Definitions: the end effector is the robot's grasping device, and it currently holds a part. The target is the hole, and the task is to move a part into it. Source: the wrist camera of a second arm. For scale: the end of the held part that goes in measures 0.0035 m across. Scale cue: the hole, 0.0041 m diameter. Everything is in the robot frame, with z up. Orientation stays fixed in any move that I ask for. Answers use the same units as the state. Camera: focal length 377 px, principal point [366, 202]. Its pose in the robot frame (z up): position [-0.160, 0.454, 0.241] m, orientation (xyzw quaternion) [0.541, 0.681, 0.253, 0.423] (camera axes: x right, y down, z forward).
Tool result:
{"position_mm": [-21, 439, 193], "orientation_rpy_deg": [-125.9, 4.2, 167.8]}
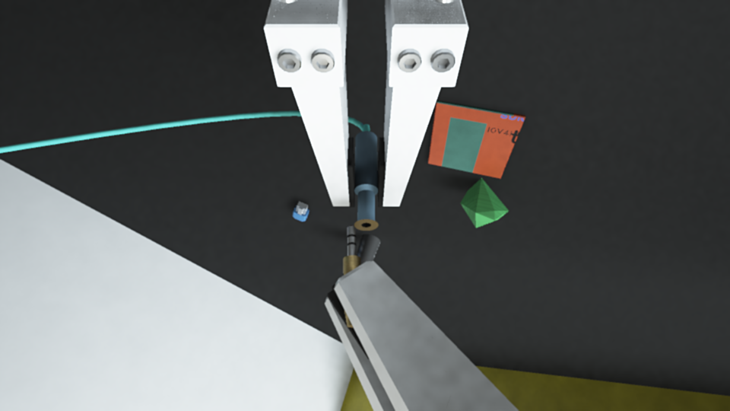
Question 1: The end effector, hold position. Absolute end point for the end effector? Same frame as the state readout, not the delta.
[-21, 439, 193]
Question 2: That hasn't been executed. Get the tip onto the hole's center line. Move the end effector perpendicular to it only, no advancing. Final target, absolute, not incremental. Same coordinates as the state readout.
[-22, 445, 191]
